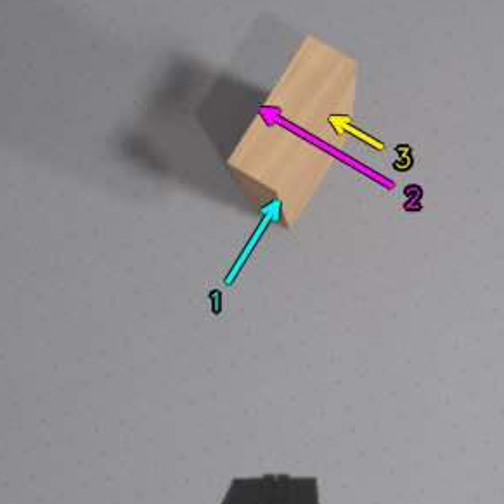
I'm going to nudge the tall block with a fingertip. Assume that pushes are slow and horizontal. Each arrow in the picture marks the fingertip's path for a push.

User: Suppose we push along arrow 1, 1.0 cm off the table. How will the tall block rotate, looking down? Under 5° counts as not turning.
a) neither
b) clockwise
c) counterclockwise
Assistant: a
